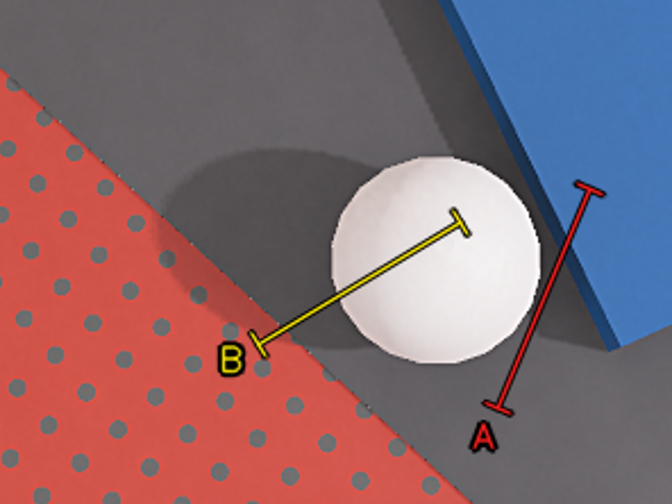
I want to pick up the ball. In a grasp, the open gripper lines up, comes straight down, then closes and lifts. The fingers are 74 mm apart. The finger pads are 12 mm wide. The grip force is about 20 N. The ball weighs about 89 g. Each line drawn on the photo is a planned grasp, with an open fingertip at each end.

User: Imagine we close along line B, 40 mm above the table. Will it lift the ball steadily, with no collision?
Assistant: No
